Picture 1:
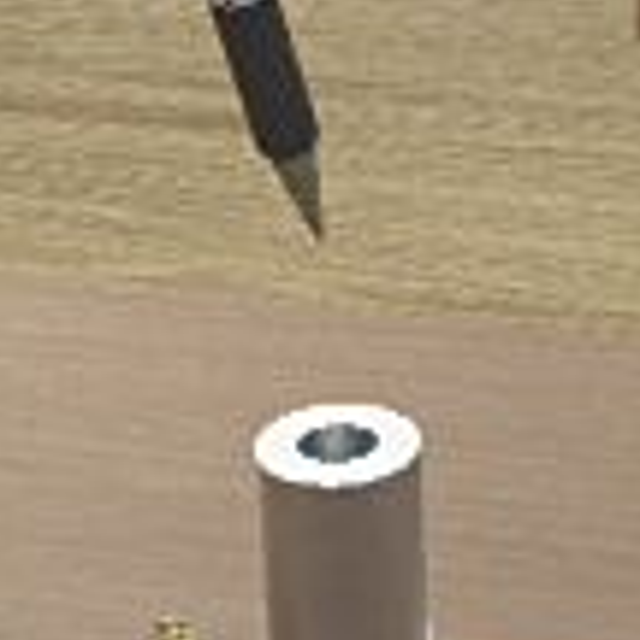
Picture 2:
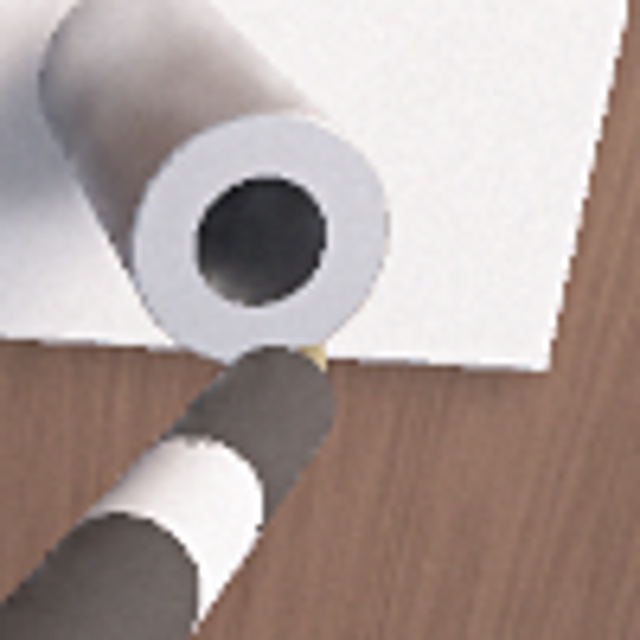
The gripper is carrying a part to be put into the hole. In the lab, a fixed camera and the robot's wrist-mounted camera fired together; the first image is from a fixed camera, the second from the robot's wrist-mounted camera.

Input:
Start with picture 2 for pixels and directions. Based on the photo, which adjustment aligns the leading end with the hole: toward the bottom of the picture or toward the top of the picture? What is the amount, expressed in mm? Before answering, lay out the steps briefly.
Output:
Leading end at (321, 348), hole at (260, 242)
Gap along the axis ≈ 35.5 mm
Pushed straight in, it lands at (242, 239)
Its miss has a component of 3.0 px toward the top of the picture
Scale that way ≈ 9.89 px/mm
Offset = 3.0 / 9.89 = 0.3 mm
So: Down, 0.3 mm
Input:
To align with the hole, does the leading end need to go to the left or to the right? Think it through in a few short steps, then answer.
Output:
Leading end at (321, 348), hole at (260, 242)
Gap along the axis ≈ 35.5 mm
Pushed straight in, it lands at (242, 239)
Its miss has a component of 18.6 px to the left
Scale that way ≈ 9.97 px/mm
Offset = 18.6 / 9.97 = 1.9 mm
So: Right
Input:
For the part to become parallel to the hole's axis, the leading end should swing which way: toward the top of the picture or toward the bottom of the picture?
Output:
Up
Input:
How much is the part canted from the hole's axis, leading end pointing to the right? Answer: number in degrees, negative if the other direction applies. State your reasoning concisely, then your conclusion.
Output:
Leading end at (321, 348)
50 mm back along its center line: (199, 497)
If it were straight, that would be at (485, 574)
The difference has a component of 279.9 px to the left
At about 14.64 px/mm, that's 279.9 / 14.64 = 19.1 mm
Its rear end leans asin(19.1 / 50) = 22° that way, so its leading end points to the right
So: +22
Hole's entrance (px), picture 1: (337, 443)
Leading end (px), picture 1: (321, 241)
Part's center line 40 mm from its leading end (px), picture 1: (259, 48)
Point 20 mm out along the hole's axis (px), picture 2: (303, 299)
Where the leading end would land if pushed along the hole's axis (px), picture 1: (332, 449)
